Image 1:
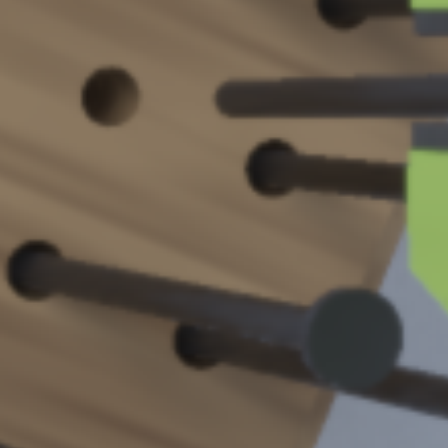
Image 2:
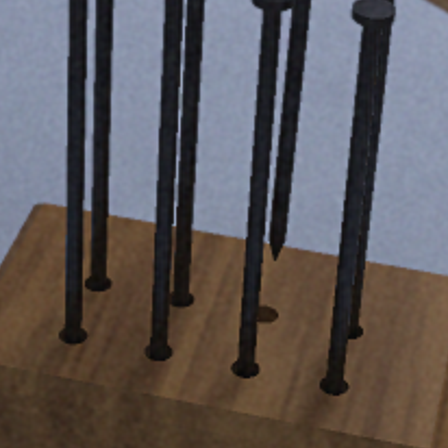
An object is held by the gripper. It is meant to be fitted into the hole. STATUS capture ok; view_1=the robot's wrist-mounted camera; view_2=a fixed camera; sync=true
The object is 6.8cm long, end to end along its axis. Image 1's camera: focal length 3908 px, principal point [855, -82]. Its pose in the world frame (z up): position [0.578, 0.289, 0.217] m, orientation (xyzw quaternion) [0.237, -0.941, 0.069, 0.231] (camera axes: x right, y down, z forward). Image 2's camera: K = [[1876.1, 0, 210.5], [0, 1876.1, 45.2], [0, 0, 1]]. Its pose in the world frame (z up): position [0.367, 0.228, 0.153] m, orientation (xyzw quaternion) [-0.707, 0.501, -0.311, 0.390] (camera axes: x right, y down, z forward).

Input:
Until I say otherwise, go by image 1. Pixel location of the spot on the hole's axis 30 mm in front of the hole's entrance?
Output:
[318, 111]
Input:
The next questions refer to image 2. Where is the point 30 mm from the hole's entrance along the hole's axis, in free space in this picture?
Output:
[283, 77]
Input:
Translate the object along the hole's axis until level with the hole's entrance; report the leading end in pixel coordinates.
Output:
[269, 328]
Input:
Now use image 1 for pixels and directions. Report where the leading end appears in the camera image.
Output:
[215, 99]
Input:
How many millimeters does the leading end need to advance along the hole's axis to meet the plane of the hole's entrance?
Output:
9 mm
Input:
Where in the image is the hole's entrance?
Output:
[110, 96]
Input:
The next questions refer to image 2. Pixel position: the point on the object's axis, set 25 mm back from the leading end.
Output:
[296, 51]
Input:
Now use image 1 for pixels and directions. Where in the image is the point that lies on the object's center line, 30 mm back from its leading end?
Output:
[432, 96]
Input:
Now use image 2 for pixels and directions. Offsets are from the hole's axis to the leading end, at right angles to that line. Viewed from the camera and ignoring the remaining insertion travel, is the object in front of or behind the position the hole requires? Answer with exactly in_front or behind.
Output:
in_front
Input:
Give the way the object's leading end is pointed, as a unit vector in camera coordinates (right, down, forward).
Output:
[-0.07, 0.88, 0.48]
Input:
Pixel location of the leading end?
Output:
[274, 260]
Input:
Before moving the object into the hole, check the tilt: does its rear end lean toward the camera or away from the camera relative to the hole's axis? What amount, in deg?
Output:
away, 1.8 degrees
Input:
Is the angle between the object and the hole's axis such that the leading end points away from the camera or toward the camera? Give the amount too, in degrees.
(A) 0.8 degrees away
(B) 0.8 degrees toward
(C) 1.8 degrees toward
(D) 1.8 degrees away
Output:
C
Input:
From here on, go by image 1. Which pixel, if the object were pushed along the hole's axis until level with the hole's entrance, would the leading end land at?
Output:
[157, 95]
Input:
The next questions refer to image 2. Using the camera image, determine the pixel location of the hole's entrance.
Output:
[264, 314]
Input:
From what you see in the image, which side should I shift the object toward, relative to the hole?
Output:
The left
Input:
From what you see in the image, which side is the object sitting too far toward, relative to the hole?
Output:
The right
